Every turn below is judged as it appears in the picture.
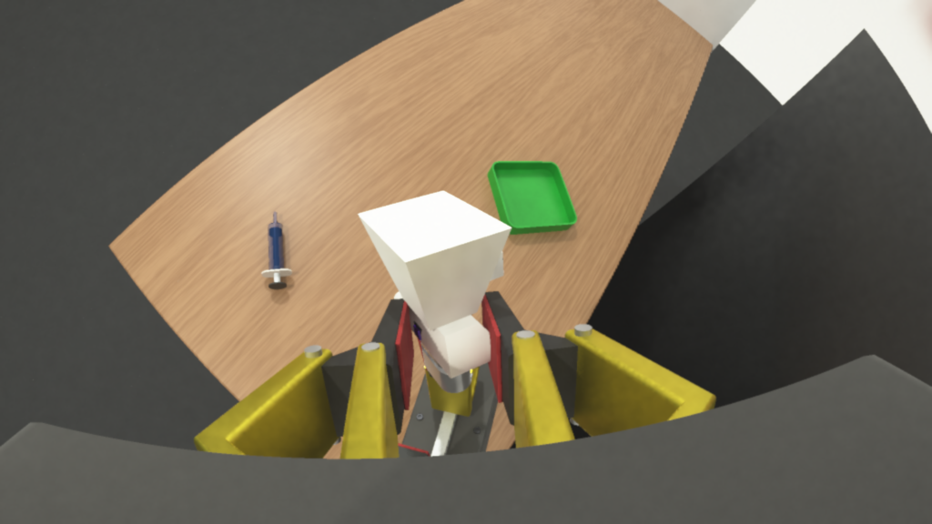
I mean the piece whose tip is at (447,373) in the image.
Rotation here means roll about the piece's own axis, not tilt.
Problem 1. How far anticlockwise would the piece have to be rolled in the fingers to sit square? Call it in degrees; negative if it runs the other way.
-25
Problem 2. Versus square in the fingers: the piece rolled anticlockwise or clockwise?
anticlockwise
